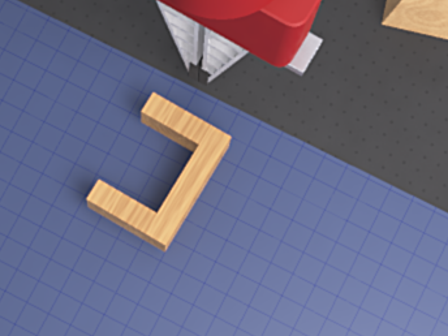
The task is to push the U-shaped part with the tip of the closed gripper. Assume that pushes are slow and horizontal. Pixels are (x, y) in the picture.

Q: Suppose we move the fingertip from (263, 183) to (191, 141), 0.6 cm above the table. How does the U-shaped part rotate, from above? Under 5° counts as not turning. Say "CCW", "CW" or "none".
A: CCW
